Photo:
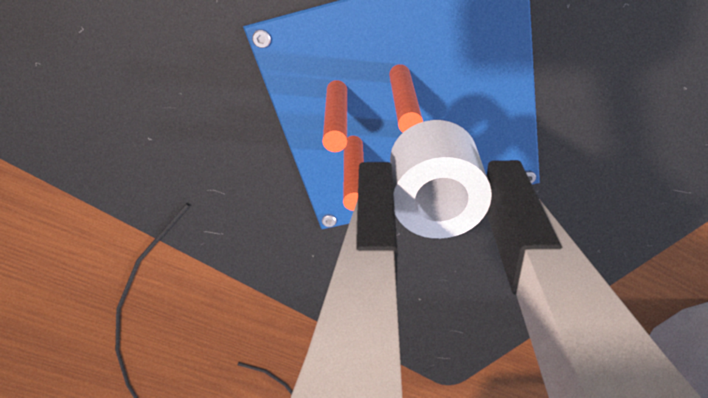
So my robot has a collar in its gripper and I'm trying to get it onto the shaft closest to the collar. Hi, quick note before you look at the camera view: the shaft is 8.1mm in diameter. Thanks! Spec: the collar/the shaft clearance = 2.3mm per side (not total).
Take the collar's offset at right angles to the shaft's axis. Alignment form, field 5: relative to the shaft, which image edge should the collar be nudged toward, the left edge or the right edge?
Left edge
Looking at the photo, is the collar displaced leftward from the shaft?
No
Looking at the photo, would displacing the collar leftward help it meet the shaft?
Yes
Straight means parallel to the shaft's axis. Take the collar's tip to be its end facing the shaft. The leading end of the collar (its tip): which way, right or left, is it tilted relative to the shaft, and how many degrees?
Right, 2°
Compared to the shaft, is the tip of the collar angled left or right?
Right.
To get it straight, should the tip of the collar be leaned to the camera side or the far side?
Lean it 2° to the camera side.
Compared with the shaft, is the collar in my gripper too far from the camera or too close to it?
It's too close to the camera.
